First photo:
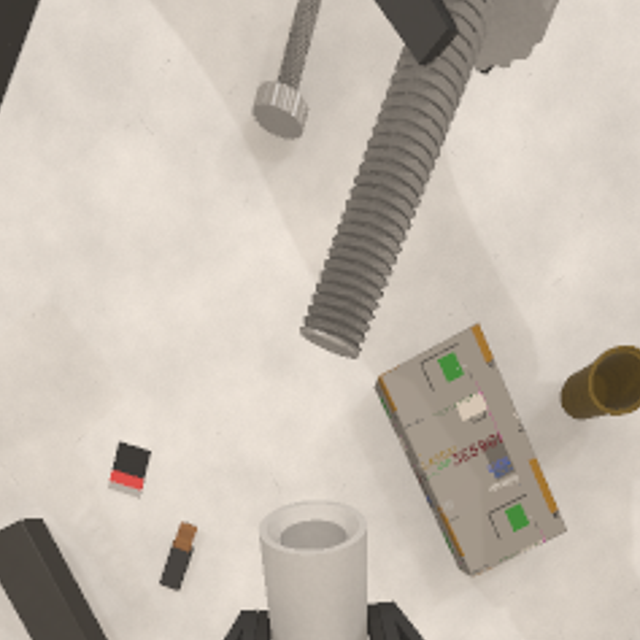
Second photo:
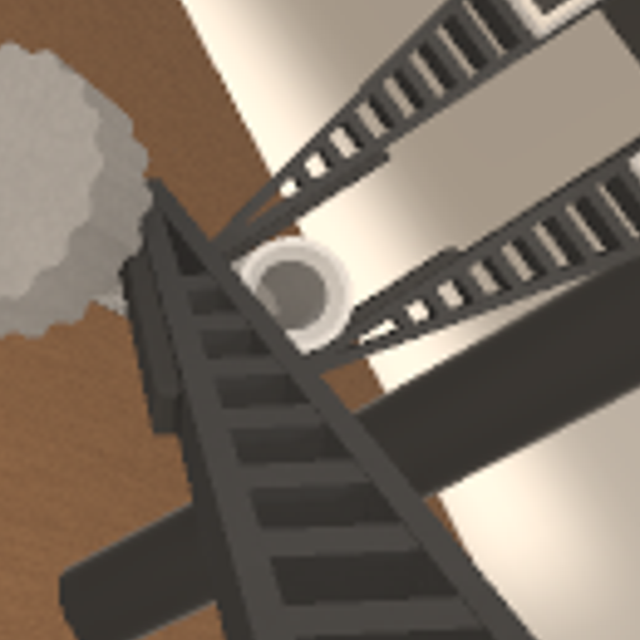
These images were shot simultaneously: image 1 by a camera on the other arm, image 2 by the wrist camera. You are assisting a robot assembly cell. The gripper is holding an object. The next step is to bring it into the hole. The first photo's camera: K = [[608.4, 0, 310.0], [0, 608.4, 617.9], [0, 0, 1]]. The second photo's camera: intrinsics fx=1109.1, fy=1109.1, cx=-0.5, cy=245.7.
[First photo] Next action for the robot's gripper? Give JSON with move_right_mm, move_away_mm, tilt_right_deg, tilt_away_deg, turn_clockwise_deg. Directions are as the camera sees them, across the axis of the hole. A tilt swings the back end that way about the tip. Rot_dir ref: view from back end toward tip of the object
{"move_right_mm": -3.7, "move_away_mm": -15.4, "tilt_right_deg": -25, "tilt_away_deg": -23, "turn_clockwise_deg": 0}
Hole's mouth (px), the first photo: (312,525)
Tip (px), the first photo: (328,345)
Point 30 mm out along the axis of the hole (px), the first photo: (299,307)
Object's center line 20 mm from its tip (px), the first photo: (382,204)
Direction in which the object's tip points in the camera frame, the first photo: [-0.38, 0.89, 0.24]
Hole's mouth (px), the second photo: (295,294)
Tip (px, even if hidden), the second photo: (219,319)
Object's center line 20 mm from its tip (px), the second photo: (149,278)
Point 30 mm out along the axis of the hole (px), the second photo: (361,272)
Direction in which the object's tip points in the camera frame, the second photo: [0.53, 0.27, 0.80]
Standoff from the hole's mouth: 22 mm
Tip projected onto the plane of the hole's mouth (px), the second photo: (190,329)
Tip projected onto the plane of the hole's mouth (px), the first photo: (333,480)
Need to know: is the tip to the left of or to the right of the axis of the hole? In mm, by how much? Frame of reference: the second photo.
15 mm left
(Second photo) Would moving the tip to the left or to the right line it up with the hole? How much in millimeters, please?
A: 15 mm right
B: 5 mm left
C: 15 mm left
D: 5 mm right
A
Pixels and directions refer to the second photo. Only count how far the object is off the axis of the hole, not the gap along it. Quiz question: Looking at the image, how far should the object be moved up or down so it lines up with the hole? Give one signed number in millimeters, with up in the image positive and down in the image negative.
+5 mm
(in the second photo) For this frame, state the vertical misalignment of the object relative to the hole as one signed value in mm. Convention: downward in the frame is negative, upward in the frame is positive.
-5 mm
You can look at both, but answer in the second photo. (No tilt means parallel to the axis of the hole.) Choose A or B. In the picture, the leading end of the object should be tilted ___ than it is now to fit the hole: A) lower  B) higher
B
